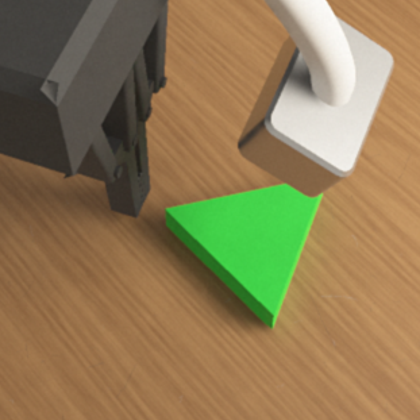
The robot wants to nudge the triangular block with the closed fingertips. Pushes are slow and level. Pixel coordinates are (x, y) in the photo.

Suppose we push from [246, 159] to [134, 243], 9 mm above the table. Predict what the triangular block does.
It slides, and turns counterclockwise by about 20° (seen from above).
